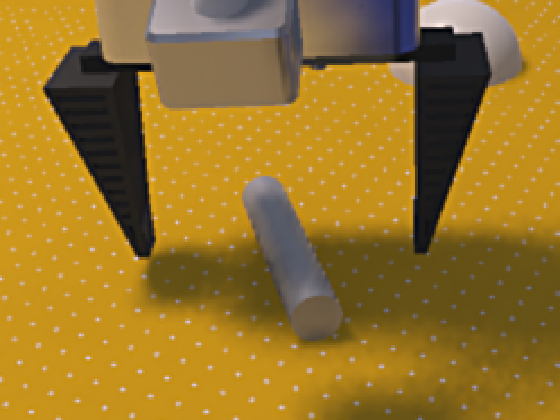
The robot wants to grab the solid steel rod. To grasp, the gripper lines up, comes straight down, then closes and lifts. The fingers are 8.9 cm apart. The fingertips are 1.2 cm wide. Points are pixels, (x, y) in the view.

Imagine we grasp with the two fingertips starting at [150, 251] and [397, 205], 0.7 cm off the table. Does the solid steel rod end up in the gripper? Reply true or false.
true
